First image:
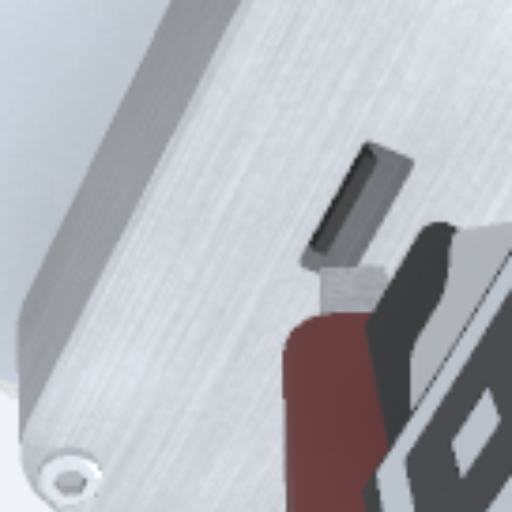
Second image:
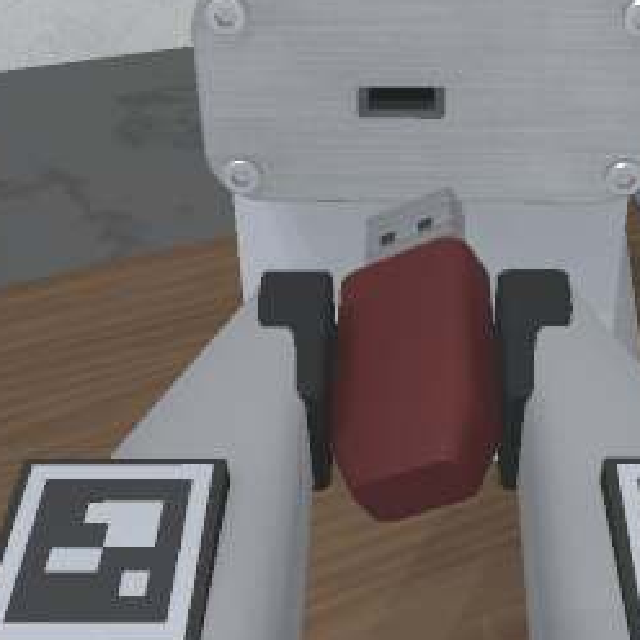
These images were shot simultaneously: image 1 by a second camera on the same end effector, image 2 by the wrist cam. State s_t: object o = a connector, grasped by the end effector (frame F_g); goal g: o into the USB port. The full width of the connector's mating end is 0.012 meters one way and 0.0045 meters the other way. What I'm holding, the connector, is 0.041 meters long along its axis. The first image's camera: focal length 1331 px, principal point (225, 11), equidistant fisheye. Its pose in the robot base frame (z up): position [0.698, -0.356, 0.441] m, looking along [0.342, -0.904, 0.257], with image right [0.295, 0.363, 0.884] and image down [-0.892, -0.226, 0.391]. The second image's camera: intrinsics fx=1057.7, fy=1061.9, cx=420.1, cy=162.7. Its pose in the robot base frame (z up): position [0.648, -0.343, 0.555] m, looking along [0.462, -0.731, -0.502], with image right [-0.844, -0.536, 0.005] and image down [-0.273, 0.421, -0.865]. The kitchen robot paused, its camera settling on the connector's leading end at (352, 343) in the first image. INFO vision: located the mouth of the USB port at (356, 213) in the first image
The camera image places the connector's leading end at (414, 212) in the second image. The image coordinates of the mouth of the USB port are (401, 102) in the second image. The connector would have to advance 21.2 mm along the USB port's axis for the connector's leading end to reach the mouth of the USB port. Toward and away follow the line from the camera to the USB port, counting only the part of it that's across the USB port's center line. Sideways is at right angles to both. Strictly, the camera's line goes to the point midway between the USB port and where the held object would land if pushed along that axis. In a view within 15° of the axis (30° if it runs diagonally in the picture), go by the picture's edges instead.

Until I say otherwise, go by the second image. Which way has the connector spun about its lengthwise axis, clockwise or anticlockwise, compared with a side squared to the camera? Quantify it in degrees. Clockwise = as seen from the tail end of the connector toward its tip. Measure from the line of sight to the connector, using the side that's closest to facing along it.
28° anticlockwise

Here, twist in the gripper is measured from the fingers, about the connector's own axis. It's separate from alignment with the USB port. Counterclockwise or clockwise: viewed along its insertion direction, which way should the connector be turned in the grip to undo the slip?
It should be turned clockwise in the grip.

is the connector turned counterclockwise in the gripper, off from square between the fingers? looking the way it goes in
yes

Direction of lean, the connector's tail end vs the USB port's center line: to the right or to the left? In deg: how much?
1° right

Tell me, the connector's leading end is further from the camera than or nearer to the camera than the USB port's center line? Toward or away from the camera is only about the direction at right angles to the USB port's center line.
Further

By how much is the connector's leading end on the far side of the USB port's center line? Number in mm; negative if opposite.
+5.0

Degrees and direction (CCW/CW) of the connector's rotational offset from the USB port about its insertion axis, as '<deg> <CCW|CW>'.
28 CCW

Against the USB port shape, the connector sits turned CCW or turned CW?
CCW

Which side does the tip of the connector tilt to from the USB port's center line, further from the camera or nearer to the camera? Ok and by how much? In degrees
10° nearer

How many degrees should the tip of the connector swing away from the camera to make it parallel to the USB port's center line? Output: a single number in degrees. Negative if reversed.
+10

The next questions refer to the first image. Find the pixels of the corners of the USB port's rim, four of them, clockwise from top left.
(365, 139), (417, 160), (347, 284), (295, 265)

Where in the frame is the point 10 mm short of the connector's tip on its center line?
(365, 414)

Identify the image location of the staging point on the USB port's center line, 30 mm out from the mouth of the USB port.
(465, 406)

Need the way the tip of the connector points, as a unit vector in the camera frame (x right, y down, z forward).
[0.01, -0.22, 0.98]

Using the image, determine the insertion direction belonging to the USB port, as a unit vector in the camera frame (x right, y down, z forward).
[-0.15, -0.28, 0.95]

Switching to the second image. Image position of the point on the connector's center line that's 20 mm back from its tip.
(415, 330)

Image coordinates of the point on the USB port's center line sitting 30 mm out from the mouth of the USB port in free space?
(396, 216)

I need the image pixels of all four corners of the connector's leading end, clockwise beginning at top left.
(366, 217), (448, 183), (464, 207), (383, 239)

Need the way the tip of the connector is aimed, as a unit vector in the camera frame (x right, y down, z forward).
[0.00, -0.64, 0.77]

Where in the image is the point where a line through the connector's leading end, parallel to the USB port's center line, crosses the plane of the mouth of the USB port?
(416, 133)

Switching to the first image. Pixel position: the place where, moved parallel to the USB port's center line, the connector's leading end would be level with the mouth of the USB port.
(293, 215)

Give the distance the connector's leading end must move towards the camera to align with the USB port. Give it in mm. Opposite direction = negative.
-2.6
